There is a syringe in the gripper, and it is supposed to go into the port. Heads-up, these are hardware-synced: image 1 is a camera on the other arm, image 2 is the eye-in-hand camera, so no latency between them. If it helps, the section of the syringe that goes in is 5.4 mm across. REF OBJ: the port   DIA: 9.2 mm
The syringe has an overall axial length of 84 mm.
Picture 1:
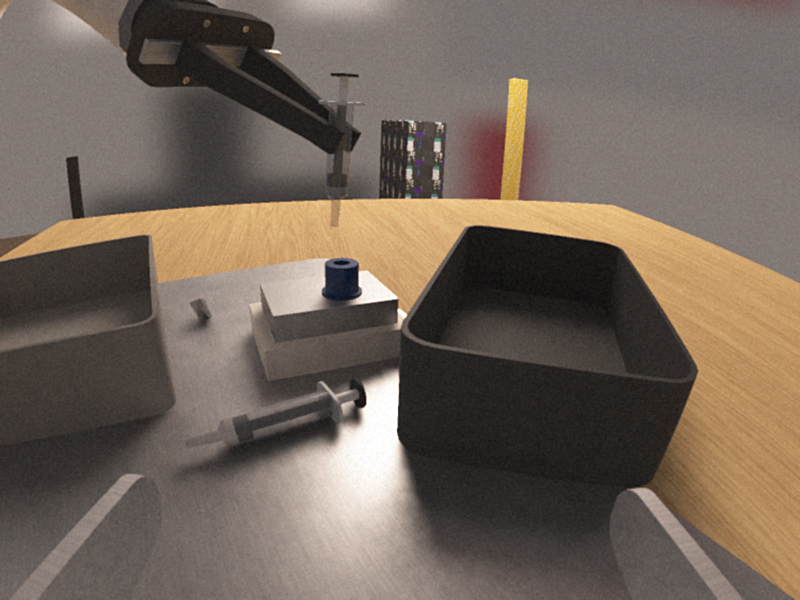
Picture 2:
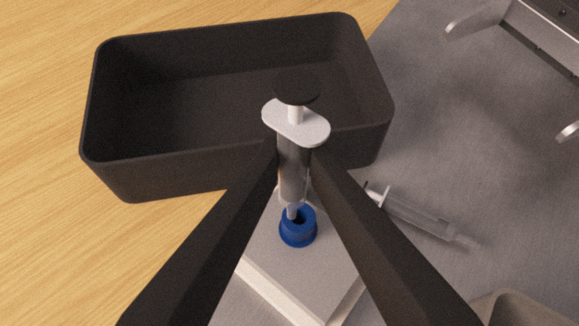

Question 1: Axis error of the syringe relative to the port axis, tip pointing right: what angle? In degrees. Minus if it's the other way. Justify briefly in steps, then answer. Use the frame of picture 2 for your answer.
Tip at [291, 215]
50 mm back along its center line: [294, 154]
If it were straight, that would be at [292, 161]
The difference has a component of 1.5 px right
At about 2.69 px/mm, that's 1.5 / 2.69 = 0.6 mm
Its back end leans asin(0.6 / 50) = 1° that way, so its tip points left
Answer: -1
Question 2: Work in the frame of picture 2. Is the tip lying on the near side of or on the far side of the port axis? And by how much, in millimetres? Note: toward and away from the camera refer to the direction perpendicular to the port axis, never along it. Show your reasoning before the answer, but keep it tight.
Picture 2: tip at [291, 215], port at [298, 217]
Picture 1: tip at [334, 225], port at [341, 262]
Let g be the gap along the axis, d the offset away from picture 2's camera, and s the offset to the right in picture 2
s ≈ -3.8 mm
In picture 2 it looks 0.3 mm out along the axis: 0.39 g + 0.92 d + 0.02 s = 0.3
In picture 1 it looks 20.6 mm out along the axis: 0.95 g - 0.18 d - 0.25 s = 20.6
Solving: g = 19.2 mm, d = -7.7 mm
Answer: near side, 7.7 mm
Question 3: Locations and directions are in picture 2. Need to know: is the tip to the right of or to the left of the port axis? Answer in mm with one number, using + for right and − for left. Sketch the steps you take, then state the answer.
Tip at [291, 215], port at [298, 217]
Gap along the axis ≈ 19.2 mm
Pushed straight in, it lands at [291, 230]
Its miss has a component of 7.0 px left
Scale that way ≈ 1.84 px/mm
Offset = 7.0 / 1.84 = 3.8 mm
Answer: -3.8
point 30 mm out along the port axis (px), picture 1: [341, 209]
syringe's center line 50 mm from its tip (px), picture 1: [339, 136]
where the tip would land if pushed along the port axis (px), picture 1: [334, 258]
